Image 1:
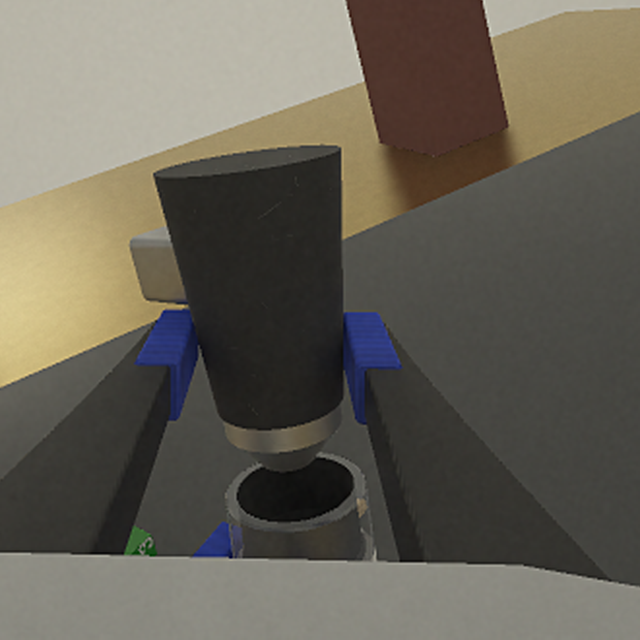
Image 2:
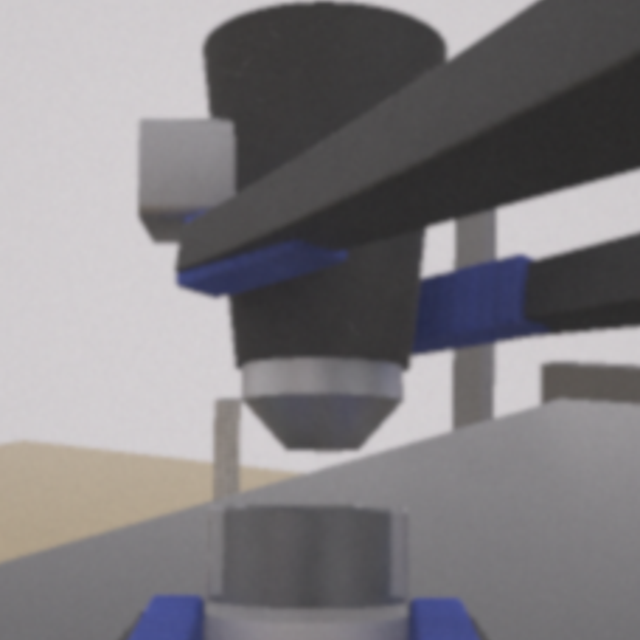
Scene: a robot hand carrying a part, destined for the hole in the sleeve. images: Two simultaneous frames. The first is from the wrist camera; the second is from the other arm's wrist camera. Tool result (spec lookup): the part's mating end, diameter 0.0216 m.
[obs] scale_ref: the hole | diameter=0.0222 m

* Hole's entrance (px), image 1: x=295, y=486
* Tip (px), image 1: x=288, y=457
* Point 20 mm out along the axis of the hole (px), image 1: x=280, y=380
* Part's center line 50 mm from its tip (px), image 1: x=251, y=186
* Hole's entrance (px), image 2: x=307, y=506
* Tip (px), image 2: x=322, y=450
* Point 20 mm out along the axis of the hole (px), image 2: x=309, y=356
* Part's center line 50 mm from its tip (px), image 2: x=324, y=89
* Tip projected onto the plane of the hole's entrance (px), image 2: x=321, y=507
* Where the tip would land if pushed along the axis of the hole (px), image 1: x=293, y=497
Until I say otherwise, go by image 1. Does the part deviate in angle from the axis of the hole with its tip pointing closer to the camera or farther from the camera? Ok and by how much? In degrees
0°
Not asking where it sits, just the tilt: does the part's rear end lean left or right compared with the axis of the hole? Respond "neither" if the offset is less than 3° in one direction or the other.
neither
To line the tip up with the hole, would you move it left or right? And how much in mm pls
Right, 0.5 mm
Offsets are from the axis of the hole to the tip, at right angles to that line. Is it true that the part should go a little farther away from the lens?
Yes
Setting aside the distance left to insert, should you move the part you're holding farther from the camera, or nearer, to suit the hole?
Farther
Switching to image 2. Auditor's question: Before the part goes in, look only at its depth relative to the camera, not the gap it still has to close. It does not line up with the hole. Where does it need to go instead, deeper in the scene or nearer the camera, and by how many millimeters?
Deeper in the scene, 2.9 mm
